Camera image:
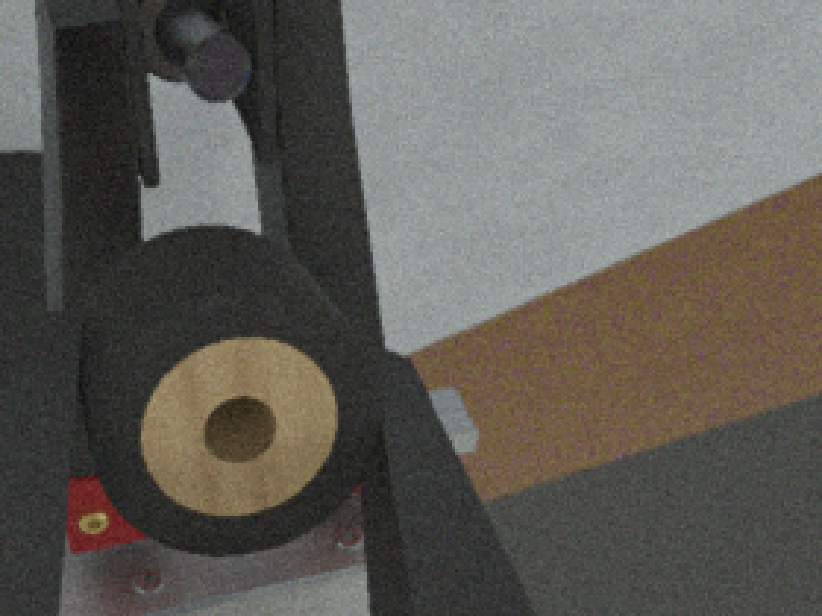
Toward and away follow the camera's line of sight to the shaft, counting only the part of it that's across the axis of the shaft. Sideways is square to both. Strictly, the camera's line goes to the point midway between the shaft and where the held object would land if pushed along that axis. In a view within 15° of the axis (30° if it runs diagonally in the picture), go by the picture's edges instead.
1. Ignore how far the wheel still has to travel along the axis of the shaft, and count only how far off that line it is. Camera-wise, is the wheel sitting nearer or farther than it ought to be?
farther

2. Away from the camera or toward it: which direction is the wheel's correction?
Toward the camera.

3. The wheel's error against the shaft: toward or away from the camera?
Away

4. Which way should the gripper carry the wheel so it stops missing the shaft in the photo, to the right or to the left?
It should carry it to the right.
